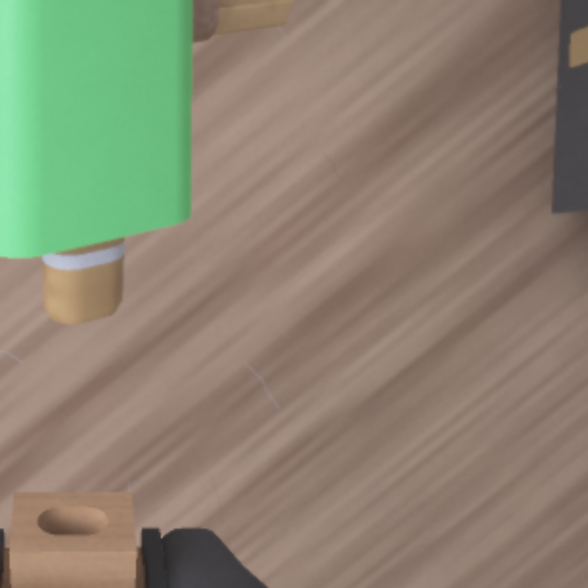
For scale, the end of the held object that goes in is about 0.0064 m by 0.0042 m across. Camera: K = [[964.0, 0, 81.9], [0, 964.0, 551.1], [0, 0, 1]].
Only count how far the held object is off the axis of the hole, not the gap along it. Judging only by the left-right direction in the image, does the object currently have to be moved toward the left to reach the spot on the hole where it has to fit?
Yes
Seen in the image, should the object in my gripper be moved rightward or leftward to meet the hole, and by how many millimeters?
Leftward, 1.0 mm
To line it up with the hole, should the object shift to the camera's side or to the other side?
the other side
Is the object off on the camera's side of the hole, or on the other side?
the camera's side
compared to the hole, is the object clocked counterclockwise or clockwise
counterclockwise
